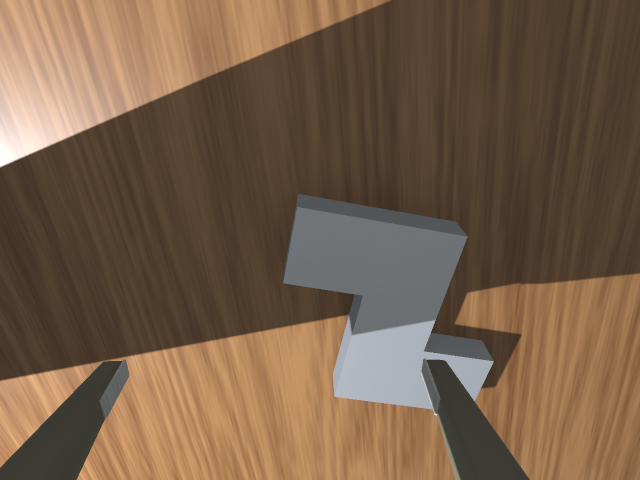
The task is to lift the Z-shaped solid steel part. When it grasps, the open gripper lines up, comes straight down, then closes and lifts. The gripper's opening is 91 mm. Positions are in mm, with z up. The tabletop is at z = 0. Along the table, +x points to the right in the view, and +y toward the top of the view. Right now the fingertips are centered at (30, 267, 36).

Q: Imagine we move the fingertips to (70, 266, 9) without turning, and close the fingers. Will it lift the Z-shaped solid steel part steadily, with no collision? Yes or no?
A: Yes

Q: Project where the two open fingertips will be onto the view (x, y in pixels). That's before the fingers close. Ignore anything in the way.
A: (267, 315) and (511, 315)
